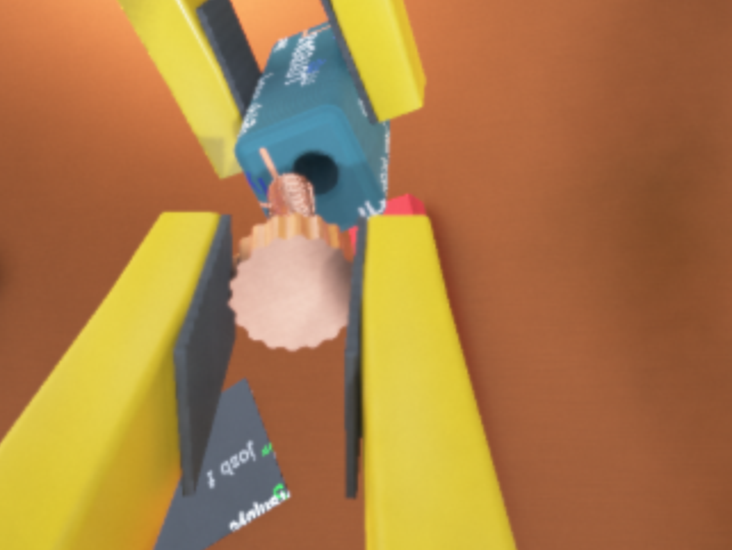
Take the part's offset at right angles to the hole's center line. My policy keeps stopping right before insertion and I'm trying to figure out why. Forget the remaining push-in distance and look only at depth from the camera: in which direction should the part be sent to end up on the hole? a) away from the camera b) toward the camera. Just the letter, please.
b
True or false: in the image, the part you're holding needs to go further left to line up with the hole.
False
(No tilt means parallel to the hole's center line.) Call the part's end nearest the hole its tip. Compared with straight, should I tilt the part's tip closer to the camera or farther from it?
Closer to the camera.
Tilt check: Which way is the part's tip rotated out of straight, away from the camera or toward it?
The tip is rotated 2° away from the camera.
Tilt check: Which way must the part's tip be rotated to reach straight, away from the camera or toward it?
The tip must be rotated 2° toward the camera.
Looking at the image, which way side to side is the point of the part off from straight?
Left
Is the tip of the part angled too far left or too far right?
Too far left
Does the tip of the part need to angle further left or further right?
Further right
